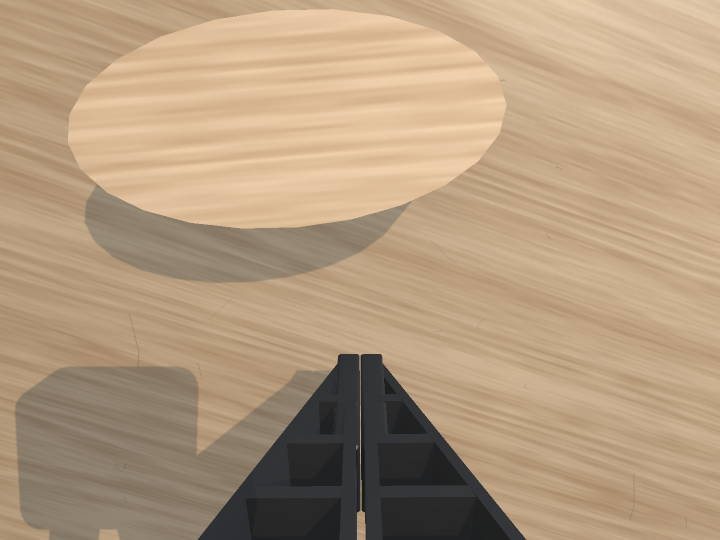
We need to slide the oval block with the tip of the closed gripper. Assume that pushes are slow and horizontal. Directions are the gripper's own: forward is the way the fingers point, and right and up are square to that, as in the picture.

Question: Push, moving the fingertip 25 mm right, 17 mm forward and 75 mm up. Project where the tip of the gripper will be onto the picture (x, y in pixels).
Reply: (475, 49)

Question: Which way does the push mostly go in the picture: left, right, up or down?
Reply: up

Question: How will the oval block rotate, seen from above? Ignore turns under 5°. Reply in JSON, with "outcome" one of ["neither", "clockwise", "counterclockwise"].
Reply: {"outcome": "counterclockwise"}
